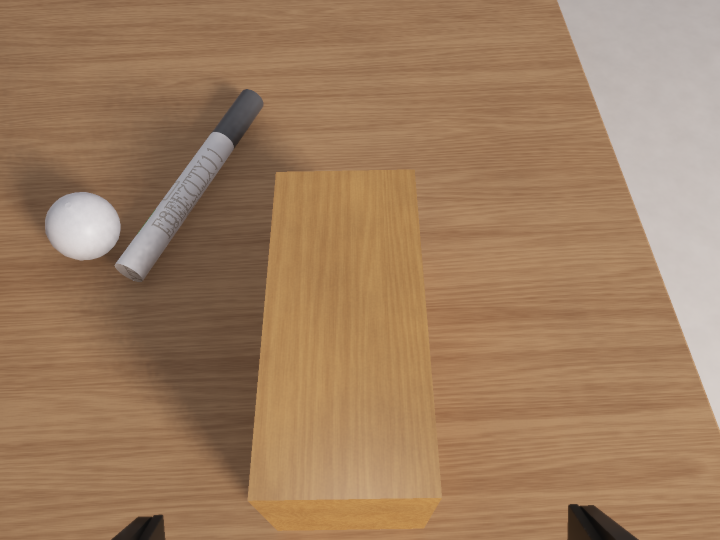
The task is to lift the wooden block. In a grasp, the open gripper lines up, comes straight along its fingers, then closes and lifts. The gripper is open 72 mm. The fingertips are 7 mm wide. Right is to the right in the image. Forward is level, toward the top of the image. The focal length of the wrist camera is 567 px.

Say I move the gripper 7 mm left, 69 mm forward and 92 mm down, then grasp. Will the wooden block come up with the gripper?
Yes.

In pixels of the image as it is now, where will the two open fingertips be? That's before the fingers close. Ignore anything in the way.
[252, 368] and [440, 363]
